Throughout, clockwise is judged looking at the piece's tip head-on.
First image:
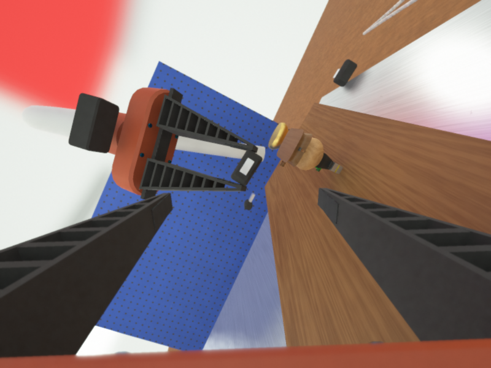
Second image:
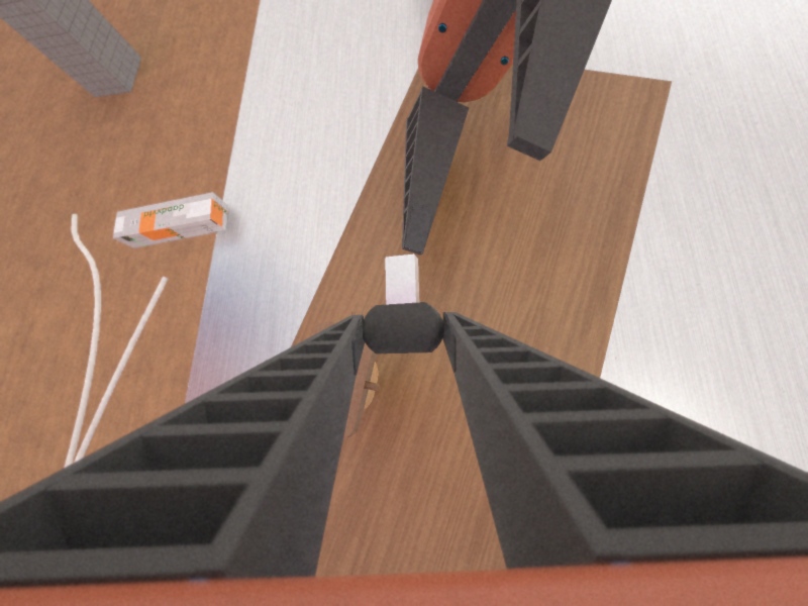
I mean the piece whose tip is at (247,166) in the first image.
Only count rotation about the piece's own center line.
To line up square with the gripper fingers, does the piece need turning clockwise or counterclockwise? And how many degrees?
16° counterclockwise
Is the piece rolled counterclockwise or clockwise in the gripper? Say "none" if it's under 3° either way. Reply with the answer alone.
Clockwise
